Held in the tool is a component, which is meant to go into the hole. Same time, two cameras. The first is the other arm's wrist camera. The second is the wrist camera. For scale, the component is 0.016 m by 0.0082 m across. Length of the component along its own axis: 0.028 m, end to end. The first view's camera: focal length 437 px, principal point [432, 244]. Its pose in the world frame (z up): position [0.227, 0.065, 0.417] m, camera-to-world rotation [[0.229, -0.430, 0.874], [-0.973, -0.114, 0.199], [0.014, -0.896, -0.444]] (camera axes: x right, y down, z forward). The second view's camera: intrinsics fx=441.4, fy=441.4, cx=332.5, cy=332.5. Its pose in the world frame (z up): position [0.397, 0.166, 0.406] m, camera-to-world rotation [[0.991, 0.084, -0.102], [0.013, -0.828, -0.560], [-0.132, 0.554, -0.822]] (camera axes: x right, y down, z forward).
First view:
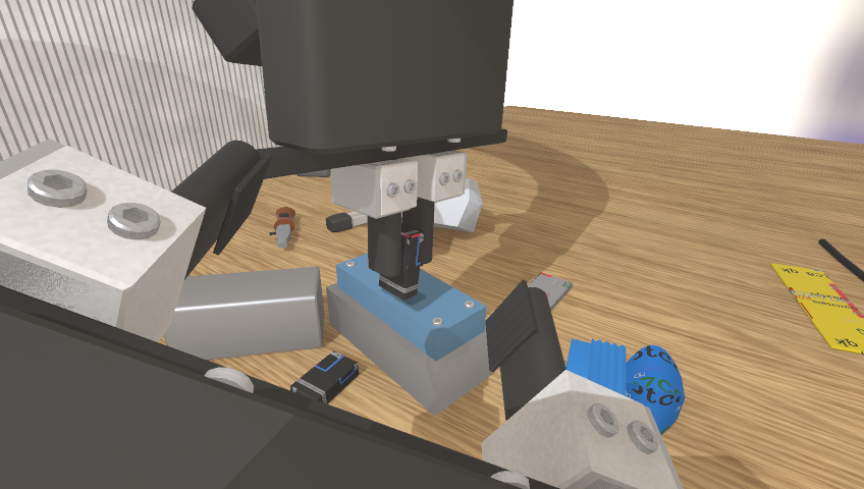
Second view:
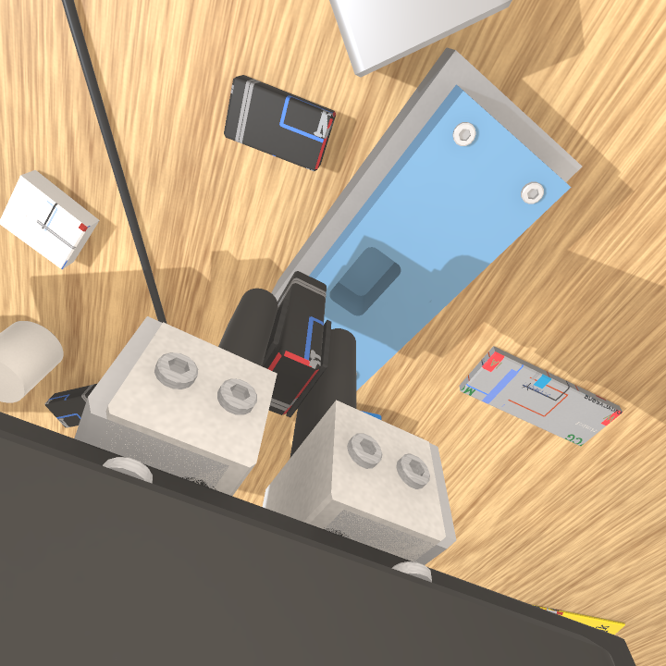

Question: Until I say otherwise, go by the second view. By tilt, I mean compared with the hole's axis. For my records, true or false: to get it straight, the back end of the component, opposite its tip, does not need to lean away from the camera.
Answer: True
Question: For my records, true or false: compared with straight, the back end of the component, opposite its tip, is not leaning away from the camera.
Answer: False
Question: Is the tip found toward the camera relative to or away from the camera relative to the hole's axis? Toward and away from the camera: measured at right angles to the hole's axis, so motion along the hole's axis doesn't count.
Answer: Away
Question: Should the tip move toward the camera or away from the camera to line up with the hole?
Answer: Toward
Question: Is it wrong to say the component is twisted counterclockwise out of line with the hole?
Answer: No
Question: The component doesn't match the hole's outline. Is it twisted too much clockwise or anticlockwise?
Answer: anticlockwise
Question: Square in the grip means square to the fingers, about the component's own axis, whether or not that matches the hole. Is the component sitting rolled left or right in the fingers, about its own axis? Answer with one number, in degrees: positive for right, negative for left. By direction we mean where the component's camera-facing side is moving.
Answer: 0
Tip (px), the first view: [397, 291]
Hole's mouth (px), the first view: [406, 293]
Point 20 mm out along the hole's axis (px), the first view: [406, 255]
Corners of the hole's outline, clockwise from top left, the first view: [385, 289], [403, 281], [428, 297], [410, 306]
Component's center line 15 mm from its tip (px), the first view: [400, 258]
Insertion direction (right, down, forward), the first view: [-0.01, 0.90, 0.44]
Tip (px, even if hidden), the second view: [296, 301]
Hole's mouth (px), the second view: [364, 283]
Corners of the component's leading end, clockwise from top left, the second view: [297, 271], [323, 284], [296, 327], [271, 316]
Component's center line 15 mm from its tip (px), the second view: [290, 341]
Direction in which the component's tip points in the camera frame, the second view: [0.03, -0.62, 0.78]
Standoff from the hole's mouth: 11 mm
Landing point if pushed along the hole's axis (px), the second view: [305, 280]
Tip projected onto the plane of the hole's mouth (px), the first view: [397, 311]
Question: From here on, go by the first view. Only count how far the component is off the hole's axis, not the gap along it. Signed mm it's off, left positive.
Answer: 4 mm
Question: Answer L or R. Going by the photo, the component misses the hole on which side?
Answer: L
